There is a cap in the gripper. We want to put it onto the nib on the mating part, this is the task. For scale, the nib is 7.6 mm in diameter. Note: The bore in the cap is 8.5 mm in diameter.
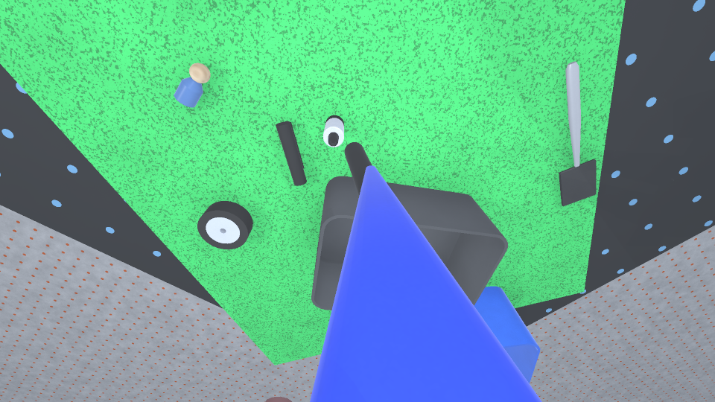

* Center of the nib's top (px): [332, 144]
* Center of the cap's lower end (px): [353, 151]
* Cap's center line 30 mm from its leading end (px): [363, 174]
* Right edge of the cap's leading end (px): [363, 150]
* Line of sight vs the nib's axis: 19°
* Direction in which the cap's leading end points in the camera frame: [-0.16, -0.54, 0.83]
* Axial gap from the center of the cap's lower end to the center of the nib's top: 23 mm
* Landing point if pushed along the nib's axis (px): [352, 138]
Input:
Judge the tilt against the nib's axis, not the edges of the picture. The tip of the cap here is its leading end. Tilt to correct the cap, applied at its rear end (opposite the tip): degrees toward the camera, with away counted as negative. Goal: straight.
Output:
2°
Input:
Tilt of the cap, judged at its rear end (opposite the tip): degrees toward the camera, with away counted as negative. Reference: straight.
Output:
-2°
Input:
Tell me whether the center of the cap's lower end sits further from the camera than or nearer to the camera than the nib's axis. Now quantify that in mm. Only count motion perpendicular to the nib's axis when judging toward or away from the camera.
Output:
Nearer, 4 mm
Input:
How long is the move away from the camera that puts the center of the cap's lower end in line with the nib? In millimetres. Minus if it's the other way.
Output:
4
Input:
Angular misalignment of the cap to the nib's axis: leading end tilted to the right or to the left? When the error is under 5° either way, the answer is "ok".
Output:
Left
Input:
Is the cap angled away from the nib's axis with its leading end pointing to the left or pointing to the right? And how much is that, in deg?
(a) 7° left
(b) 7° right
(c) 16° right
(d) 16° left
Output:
a
